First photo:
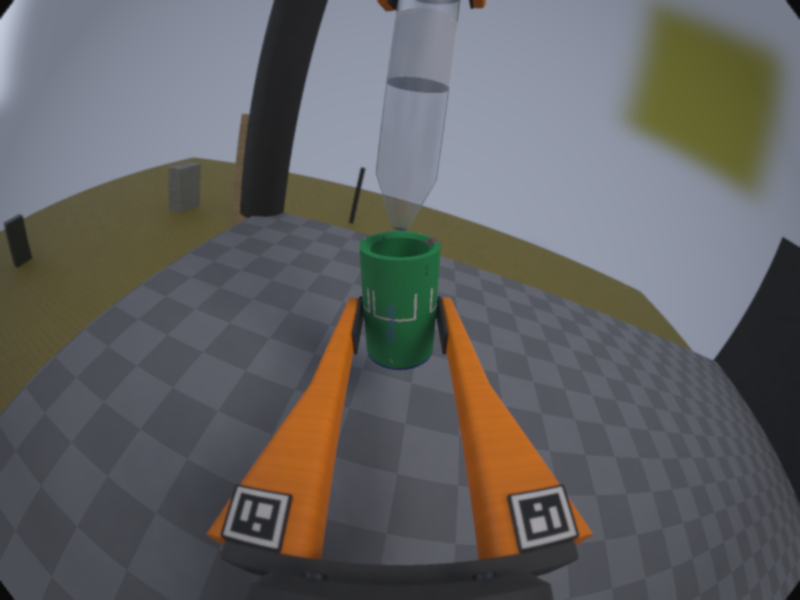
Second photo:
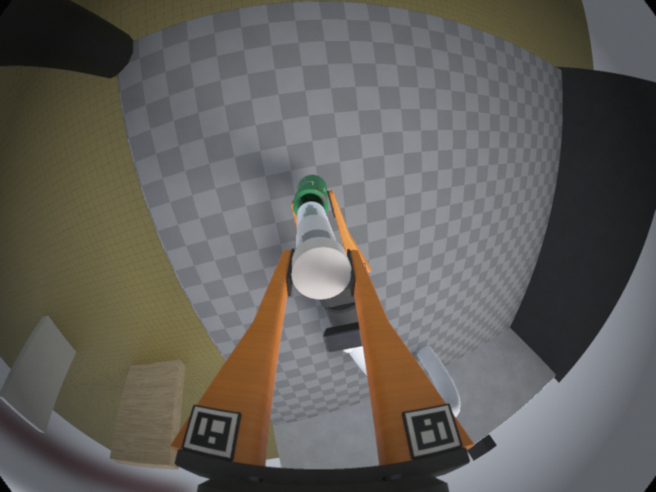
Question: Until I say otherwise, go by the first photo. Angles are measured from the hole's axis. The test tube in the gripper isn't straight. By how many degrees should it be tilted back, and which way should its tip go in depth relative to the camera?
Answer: 5.0°, tip away from the camera

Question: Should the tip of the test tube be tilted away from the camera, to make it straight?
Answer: Yes

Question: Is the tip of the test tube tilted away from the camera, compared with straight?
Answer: No

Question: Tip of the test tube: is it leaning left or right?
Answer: Left.

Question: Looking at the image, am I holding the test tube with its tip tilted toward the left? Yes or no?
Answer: Yes

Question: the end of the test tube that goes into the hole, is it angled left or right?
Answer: left
